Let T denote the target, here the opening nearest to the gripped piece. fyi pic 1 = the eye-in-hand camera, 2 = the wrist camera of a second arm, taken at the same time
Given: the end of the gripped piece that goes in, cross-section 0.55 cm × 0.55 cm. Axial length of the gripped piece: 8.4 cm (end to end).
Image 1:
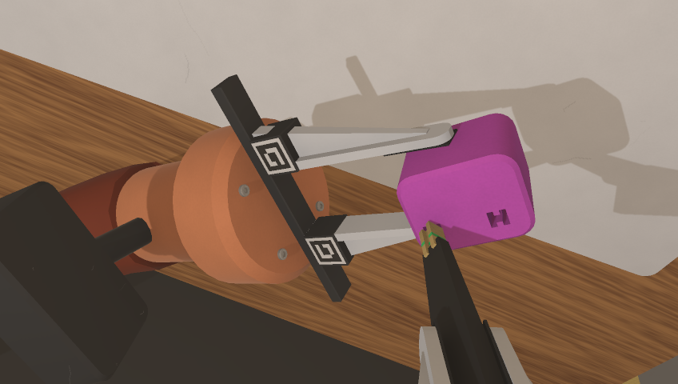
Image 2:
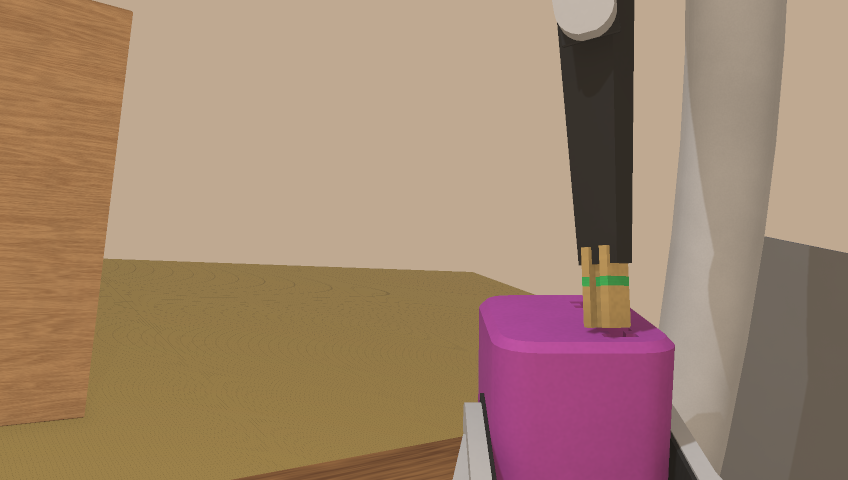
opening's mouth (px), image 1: (434, 232)
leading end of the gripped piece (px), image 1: (430, 230)
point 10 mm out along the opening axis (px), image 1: (431, 251)
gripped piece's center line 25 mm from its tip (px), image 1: (442, 276)
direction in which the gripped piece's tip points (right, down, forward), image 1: [0.02, -0.46, 0.89]
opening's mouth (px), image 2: (616, 332)
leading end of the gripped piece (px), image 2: (607, 327)
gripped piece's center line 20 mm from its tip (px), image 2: (602, 212)
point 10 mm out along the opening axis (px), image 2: (619, 275)
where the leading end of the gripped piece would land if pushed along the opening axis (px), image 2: (607, 333)
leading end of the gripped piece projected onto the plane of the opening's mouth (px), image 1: (430, 228)
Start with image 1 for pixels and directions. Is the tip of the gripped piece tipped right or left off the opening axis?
left
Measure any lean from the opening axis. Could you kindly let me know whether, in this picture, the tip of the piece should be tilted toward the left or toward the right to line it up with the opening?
The tip should be tilted toward the right.
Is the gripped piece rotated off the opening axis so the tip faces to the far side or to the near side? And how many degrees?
7° to the far side
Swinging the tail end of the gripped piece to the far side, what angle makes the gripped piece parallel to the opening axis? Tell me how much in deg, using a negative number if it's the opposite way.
7
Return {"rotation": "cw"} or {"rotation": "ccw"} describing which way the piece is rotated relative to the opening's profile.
{"rotation": "ccw"}
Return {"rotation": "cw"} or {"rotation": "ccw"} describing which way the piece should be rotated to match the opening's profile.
{"rotation": "cw"}
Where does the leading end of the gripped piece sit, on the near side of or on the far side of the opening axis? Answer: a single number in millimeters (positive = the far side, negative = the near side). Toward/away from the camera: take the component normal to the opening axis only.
-1.4
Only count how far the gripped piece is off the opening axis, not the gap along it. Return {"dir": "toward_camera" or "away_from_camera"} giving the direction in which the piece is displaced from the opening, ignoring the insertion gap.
{"dir": "toward_camera"}
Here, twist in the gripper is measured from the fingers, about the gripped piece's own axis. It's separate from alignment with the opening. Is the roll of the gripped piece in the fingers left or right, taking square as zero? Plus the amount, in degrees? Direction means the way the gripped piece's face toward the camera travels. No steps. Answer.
30° right
